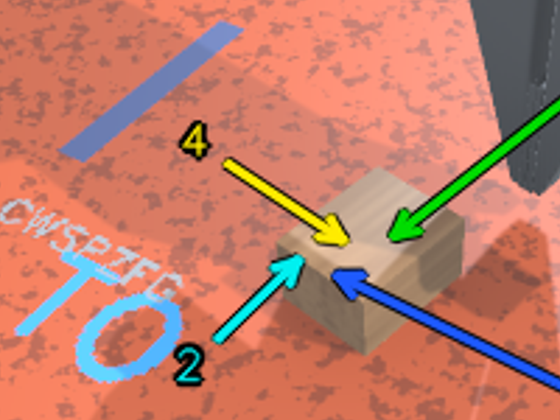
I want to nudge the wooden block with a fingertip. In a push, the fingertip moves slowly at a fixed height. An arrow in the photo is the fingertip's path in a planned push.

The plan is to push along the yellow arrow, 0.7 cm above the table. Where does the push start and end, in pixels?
From (227, 163) to (342, 240)

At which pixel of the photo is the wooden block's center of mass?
(371, 258)

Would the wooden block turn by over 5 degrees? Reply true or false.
false
